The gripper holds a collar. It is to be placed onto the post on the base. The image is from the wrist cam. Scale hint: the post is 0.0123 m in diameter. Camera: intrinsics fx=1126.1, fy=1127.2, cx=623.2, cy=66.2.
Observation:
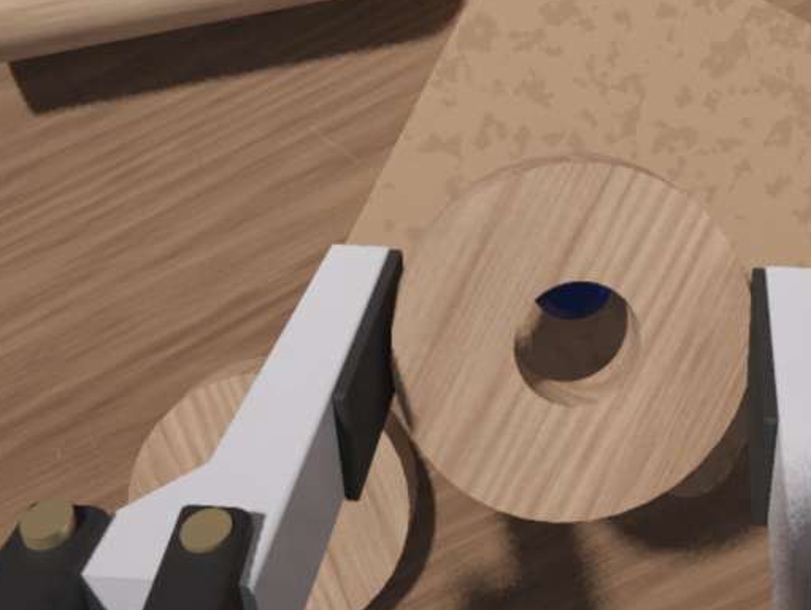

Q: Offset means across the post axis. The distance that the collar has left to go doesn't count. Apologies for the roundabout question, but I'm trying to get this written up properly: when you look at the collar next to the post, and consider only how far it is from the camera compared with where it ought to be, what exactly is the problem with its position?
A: It's too far from the camera

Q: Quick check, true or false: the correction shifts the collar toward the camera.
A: True

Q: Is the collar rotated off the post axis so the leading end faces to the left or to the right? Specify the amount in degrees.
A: Left, 9 degrees

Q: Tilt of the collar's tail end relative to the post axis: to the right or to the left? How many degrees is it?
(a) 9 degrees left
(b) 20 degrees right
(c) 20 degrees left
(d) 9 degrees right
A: d

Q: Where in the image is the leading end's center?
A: (568, 322)

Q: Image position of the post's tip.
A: (570, 280)

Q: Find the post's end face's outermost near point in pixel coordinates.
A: (572, 251)

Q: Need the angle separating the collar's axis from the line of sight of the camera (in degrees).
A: 19 degrees

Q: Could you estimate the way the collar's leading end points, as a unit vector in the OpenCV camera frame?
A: [-0.18, -0.07, 0.98]

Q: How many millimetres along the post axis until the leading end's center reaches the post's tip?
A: Can't tell exactly when looking along the axis: roughly 0 to 9 mm. A side view would help.

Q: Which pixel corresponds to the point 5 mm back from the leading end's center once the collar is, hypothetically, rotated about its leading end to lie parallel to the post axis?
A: (567, 334)

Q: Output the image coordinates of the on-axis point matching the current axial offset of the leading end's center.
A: (570, 292)

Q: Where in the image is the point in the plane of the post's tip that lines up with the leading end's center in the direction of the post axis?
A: (569, 310)
